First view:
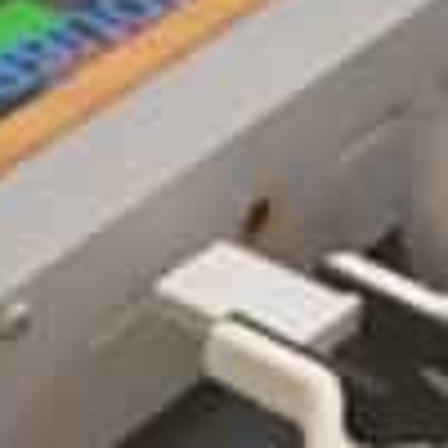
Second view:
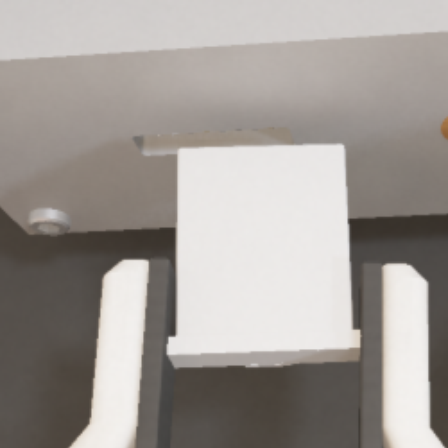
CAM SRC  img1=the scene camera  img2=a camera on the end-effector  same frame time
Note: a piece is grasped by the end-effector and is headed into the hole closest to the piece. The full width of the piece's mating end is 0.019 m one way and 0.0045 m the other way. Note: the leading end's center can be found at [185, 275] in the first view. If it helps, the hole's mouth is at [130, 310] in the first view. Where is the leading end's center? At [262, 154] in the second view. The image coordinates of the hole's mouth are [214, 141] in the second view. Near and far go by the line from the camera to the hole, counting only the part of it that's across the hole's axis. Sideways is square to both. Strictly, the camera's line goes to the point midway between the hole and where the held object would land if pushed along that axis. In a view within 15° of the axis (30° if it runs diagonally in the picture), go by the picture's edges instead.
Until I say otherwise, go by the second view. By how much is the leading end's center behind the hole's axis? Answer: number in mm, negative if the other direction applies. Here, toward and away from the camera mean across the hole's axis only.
-6.3
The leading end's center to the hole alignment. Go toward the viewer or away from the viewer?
away
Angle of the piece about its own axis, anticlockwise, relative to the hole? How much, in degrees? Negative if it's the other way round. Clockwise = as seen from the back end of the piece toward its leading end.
-7
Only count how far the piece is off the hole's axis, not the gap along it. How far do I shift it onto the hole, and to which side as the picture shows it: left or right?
5.8 mm to the left
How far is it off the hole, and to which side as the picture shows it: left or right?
5.8 mm to the right
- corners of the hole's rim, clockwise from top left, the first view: [90, 326], [170, 268], [168, 294], [89, 353]
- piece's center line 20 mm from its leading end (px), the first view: [296, 327]
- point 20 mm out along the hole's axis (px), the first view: [237, 364]
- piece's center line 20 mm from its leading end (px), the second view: [265, 316]
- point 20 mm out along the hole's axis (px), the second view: [208, 294]
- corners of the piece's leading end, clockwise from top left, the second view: [177, 146], [344, 142], [343, 161], [182, 165]
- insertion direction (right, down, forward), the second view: [-0.01, -0.96, 0.30]
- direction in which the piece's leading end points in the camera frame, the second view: [-0.05, -0.95, 0.30]
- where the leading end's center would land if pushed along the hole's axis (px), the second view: [263, 118]
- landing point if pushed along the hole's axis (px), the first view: [160, 263]
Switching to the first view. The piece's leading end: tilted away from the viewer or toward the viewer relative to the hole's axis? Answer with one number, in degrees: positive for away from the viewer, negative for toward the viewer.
-2
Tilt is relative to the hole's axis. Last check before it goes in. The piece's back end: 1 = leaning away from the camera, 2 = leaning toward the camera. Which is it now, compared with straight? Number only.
1
